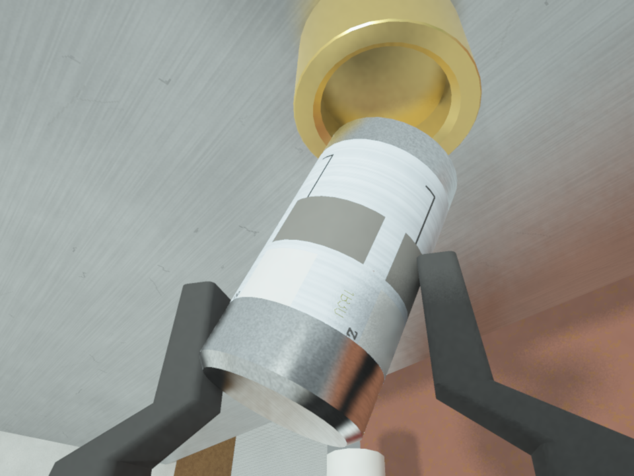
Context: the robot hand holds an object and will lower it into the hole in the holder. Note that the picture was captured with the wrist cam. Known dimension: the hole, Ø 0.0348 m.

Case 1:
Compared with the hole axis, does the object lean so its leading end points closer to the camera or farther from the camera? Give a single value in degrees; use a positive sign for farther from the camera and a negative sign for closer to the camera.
-1
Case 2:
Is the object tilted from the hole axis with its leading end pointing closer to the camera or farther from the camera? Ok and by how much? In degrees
Closer, 1°
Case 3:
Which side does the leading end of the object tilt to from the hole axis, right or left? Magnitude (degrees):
Right, 24°
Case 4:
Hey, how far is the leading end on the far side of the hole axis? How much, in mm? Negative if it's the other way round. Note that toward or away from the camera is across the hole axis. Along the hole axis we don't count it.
1.7
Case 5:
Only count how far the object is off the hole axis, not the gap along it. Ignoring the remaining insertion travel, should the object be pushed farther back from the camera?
No.
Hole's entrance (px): (385, 112)
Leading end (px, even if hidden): (392, 166)
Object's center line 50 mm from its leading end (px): (302, 348)
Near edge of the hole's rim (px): (378, 51)
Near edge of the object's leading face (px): (386, 119)
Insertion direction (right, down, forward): [0.03, -0.77, 0.64]
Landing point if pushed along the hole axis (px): (386, 117)
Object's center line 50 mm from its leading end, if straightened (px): (414, 360)
